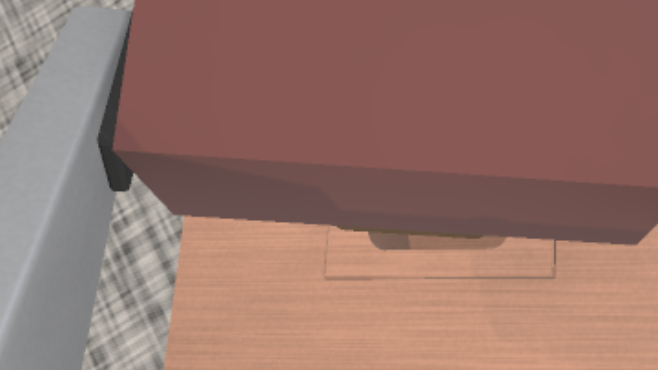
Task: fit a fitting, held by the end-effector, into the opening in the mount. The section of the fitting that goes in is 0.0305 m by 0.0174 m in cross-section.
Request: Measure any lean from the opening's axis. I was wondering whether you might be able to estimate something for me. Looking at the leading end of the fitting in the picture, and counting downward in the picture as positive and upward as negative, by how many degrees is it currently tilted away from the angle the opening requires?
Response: -3.2°
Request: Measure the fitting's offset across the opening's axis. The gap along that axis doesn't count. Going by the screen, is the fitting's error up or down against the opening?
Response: The error is down on the screen.
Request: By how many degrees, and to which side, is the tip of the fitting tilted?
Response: 17.9° to the left
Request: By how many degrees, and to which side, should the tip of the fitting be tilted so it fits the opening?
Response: 17.9° to the right
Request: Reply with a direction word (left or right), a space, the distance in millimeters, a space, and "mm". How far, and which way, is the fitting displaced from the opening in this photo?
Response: right 3.9 mm
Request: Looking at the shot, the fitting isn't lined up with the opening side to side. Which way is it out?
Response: Right
